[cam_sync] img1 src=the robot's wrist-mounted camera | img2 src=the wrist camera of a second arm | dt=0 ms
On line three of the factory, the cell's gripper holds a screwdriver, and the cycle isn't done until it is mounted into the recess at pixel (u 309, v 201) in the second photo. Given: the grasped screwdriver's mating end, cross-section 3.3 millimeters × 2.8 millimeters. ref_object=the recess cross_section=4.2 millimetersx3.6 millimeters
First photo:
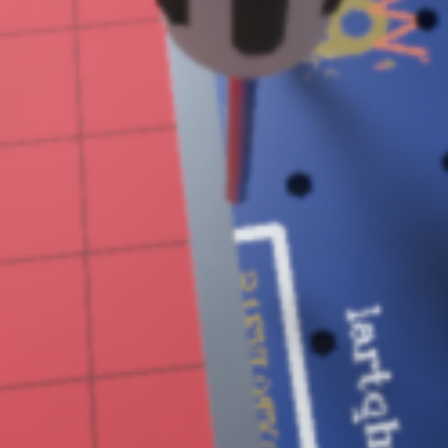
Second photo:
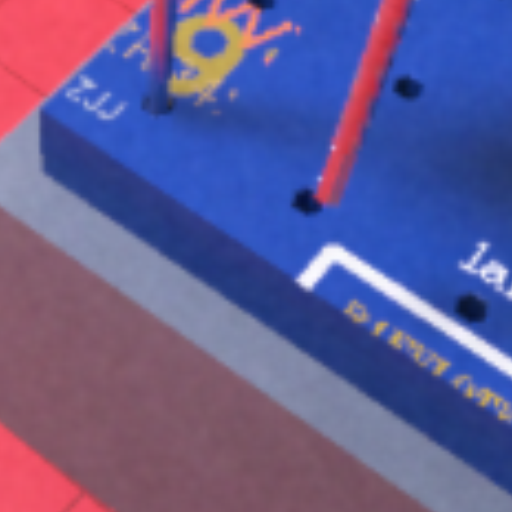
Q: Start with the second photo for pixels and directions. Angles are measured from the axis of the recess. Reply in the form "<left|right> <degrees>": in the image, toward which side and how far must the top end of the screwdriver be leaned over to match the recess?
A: left 5.6
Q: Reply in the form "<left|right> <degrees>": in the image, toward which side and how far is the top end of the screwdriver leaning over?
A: right 5.6
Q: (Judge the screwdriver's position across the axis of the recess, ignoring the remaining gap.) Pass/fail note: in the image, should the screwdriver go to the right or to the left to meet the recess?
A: To the left
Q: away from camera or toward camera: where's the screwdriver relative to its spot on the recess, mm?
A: toward camera, 11.1 mm
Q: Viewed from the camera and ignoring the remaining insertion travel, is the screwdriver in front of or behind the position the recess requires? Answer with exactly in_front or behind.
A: in_front
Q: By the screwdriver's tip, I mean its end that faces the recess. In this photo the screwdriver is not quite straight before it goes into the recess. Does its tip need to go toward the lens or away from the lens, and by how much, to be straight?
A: Away from the lens, 2.9°
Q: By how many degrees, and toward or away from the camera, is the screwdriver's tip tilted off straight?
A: 2.9 degrees, toward the camera.
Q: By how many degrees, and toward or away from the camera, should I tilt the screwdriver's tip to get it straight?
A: 2.9 degrees, away from the camera.
